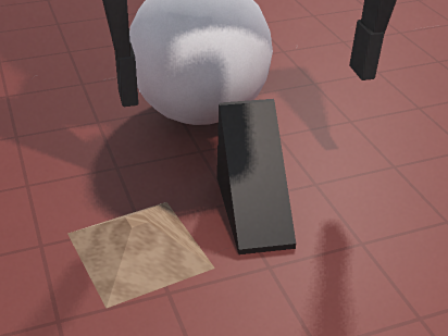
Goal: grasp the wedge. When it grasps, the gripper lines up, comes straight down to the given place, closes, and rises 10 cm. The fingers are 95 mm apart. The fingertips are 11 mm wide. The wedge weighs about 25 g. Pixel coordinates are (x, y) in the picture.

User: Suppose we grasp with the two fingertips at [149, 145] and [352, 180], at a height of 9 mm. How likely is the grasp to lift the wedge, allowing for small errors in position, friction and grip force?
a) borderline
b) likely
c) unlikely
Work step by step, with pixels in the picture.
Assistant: Way in: clear.
The fingers overlap it by 31 mm from their tips.
Width at the pads: 27 mm
Once gripped, the pads press on it about 10° from head-on.
Weight: about 25 g
Center of mass: [251, 175], 16 mm horizontally from the middle of where it's gripped
The pads can hold that.
Answer: b
